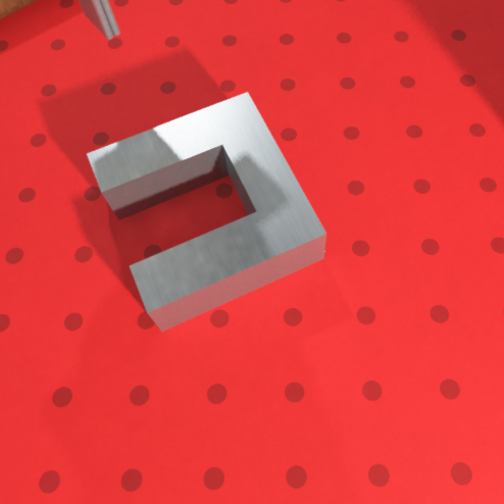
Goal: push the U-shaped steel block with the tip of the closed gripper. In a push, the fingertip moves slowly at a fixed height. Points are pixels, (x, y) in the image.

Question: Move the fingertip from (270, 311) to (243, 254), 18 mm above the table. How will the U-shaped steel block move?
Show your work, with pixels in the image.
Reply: In the image, it goes mostly up.
The center of mass is at (217, 202).
The push's line passes through the center of mass.
Pushing up, through the center of mass, slides it with almost no turn.
Answer: It slides along with almost no turn.
